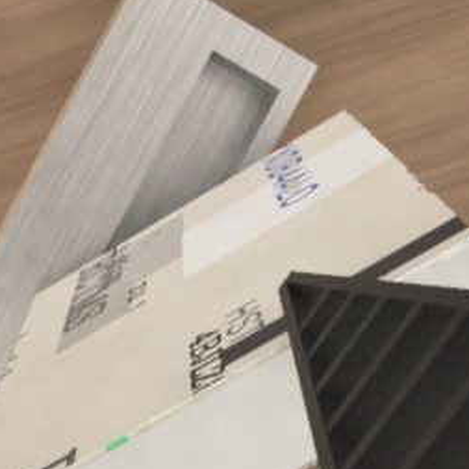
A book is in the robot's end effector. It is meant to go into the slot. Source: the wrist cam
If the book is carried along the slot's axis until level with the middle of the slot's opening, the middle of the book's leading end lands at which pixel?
(201, 231)
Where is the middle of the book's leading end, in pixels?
(206, 235)
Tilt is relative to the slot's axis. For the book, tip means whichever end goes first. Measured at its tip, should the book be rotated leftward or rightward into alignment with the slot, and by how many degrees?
Leftward, 5°
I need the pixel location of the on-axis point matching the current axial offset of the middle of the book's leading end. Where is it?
(164, 231)
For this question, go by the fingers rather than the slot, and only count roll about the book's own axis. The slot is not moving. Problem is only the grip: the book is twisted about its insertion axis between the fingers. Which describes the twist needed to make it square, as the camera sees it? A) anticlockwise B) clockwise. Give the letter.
A
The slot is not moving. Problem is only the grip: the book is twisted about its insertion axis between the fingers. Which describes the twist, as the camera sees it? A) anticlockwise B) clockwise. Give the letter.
B
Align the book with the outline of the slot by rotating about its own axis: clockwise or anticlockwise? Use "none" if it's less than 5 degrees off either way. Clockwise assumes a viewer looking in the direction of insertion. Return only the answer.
anticlockwise
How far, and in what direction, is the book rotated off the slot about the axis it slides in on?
29 degrees clockwise
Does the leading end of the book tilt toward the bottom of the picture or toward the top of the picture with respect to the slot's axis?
up
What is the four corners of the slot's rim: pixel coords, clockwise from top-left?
(212, 49), (281, 90), (112, 397), (43, 362)
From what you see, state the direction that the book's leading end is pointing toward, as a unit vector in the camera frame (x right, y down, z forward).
[-0.04, -0.33, 0.94]
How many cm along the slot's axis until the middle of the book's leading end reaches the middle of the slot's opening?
Hard to tell when looking along the axis: about 0 to 1.8 cm. A look from the side would settle it.
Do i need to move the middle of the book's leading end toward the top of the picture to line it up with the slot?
yes
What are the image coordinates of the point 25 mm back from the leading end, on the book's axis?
(209, 265)
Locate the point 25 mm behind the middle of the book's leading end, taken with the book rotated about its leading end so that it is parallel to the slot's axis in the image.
(220, 246)
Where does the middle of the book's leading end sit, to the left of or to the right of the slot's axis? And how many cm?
1.0 cm right
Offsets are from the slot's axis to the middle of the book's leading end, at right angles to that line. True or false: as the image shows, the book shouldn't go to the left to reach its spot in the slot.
False
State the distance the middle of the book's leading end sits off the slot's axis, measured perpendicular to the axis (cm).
1.0
